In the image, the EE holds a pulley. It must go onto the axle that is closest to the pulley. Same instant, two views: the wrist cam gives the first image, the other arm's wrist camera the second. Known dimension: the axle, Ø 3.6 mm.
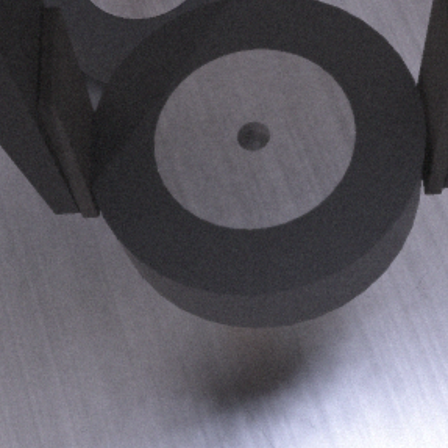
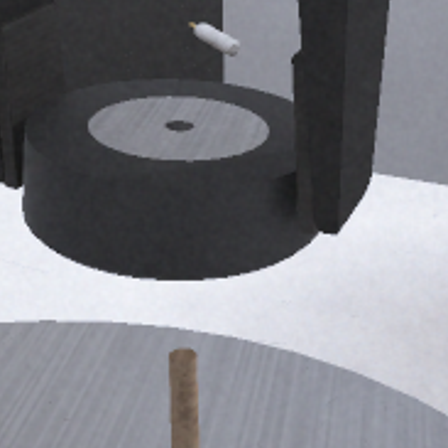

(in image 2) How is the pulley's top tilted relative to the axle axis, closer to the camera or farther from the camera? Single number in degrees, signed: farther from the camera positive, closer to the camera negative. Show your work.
Lower end at [175, 209]
10 mm back along its center line: [178, 138]
If it were straight, that would be at [172, 137]
The difference has a component of 0.9 px closer to the camera
At about 2.48 px/mm, that's 0.9 / 2.48 = 0.4 mm
Its top leans asin(0.4 / 10) = 2° that way, so its lower end points farther from the camera
Final answer: -2
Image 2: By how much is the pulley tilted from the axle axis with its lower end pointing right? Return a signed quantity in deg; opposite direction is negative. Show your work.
Lower end at [175, 209]
10 mm back along its center line: [178, 138]
If it were straight, that would be at [172, 137]
The difference has a component of 5.8 px right
At about 7.6 px/mm, that's 5.8 / 7.6 = 0.8 mm
Its top leans asin(0.8 / 10) = 5° that way, so its lower end points left
Final answer: -5
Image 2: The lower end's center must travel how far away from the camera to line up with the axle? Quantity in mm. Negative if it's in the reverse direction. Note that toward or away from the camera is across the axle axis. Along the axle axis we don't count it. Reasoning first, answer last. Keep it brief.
Image 2: lower end at [175, 209], axle at [182, 355]
Image 1: lower end at [264, 184], axle at [236, 196]
Let g be the gap along the axis, d the offset away from image 2's camera, and s the offset to the right in image 2
s ≈ -0.4 mm
In image 2 it looks 18.1 mm out along the axis: 0.87 g + 0.49 d = 18.1
In image 1 it looks 1.1 mm out along the axis: 0.47 g - 0.8 d - 0.37 s = 1.1
Solving: g = 16.1 mm, d = 8.3 mm
Final answer: -8.3
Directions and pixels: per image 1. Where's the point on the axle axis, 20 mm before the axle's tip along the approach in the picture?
[227, 121]
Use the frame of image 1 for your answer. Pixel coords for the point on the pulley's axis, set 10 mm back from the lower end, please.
[255, 143]
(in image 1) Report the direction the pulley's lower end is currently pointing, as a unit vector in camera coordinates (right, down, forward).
[0.11, 0.30, 0.95]
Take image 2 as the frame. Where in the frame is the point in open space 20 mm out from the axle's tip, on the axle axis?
[178, 206]
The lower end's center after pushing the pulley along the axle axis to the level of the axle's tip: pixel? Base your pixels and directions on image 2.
[178, 323]
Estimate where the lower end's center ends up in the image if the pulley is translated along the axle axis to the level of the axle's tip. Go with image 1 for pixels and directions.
[267, 237]
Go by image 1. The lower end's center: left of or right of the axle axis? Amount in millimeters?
Right, 4.1 mm
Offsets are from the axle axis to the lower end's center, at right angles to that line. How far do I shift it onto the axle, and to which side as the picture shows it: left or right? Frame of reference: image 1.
4.1 mm to the left
